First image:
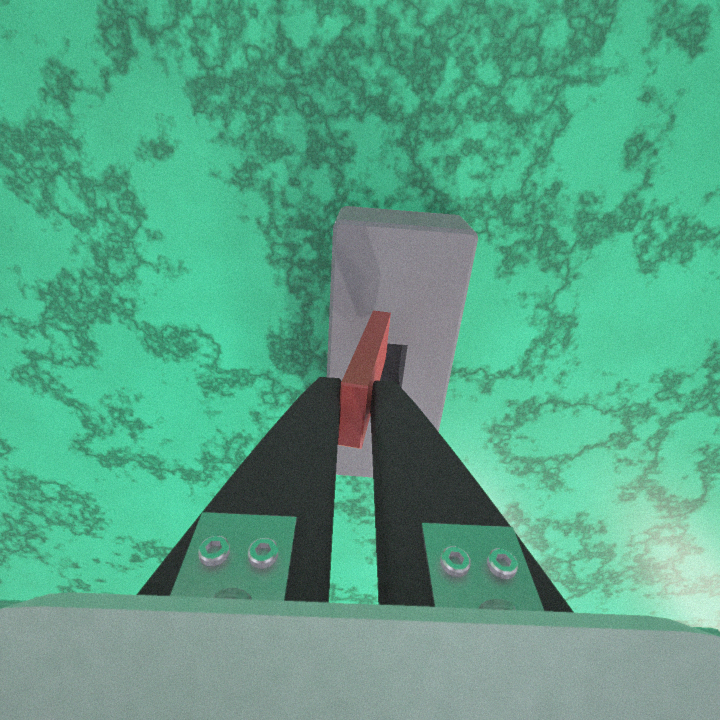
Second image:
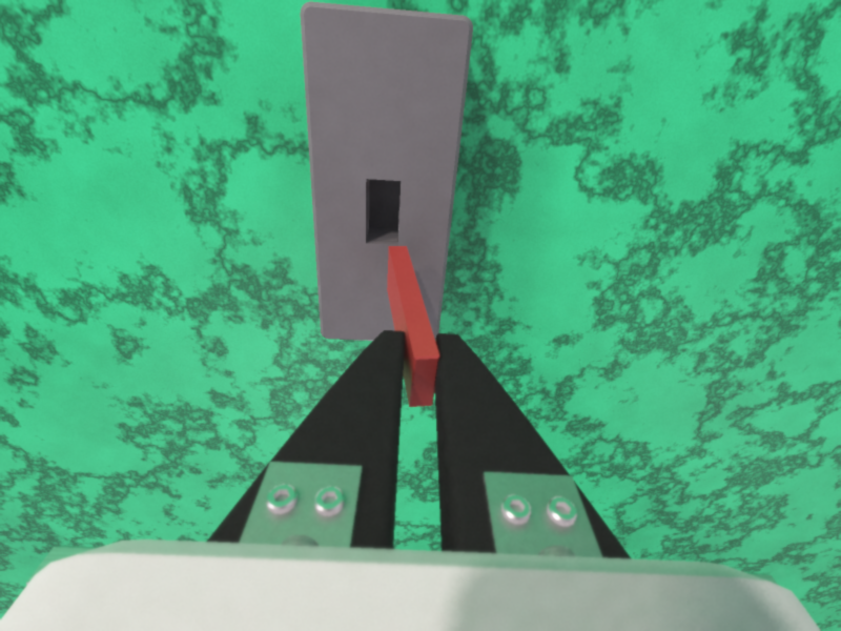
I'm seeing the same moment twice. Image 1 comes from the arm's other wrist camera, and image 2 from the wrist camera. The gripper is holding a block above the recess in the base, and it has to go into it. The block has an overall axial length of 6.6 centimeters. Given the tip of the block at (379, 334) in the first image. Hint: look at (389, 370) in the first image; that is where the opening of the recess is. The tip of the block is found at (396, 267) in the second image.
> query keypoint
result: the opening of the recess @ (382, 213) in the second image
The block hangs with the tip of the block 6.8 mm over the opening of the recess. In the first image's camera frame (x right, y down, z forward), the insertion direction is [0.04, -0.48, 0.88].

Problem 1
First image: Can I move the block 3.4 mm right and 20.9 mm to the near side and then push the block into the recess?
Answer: Not yet. That move goes the wrong way. Tilt the block's tail end 7.0 degrees right and 5.5 degrees to the far side, pivoting on its leading end. Move the block 3.4 mm right and 20.9 mm to the far side. Then guide it straight in.

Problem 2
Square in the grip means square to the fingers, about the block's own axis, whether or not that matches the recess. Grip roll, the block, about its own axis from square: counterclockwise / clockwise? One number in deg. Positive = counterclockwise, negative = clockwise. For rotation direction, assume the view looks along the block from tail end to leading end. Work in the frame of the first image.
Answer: -0.5
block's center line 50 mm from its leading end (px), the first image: (360, 390)
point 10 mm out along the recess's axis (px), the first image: (390, 381)
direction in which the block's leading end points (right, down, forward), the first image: [0.16, -0.40, 0.90]
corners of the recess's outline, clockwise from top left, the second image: (366, 178), (400, 181), (398, 245), (365, 243)
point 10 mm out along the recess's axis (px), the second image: (381, 221)
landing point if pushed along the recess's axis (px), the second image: (396, 260)
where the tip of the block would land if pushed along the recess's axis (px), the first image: (379, 327)

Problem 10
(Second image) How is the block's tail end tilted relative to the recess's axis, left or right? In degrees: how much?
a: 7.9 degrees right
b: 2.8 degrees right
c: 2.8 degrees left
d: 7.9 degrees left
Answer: a

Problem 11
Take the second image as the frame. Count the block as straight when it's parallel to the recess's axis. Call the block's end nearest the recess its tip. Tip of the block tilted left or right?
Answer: Left
